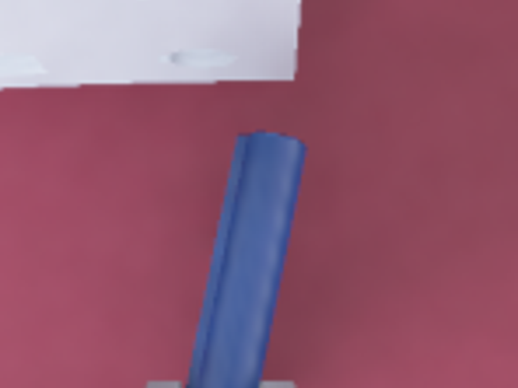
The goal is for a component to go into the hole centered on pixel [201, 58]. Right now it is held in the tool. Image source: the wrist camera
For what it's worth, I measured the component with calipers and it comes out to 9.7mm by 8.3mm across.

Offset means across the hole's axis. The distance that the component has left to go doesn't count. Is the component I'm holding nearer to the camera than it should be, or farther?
It's farther than it should be.

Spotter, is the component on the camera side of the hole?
No

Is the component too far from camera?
Yes

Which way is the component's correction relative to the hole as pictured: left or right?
Left

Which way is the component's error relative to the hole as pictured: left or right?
Right

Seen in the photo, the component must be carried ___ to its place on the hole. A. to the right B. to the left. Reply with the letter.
B

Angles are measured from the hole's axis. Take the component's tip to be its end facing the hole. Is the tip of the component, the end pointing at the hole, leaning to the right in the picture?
Yes
